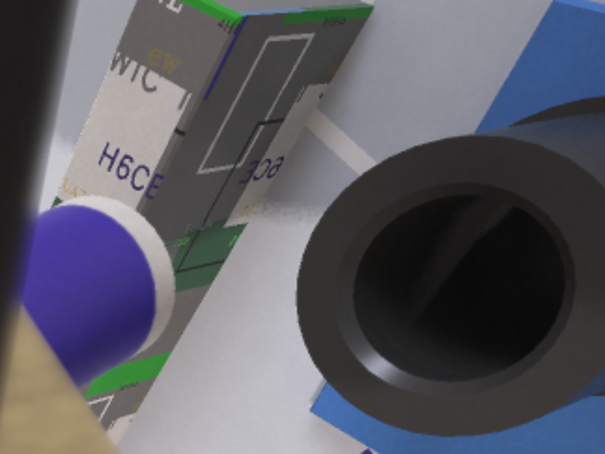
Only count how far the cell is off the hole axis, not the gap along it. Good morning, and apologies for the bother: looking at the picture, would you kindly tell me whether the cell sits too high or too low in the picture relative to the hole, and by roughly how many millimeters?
Too high, by 12.6 mm

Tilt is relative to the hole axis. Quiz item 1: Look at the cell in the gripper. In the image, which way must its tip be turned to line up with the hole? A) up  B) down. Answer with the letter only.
B

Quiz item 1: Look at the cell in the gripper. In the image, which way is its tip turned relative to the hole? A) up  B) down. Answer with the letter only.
A

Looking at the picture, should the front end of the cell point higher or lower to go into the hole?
lower

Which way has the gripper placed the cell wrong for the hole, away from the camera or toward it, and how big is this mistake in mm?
Away from the camera, 15.7 mm.

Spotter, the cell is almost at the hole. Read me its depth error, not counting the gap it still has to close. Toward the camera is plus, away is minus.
-15.7 mm

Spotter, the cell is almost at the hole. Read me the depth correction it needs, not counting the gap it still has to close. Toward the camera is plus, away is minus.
+15.7 mm
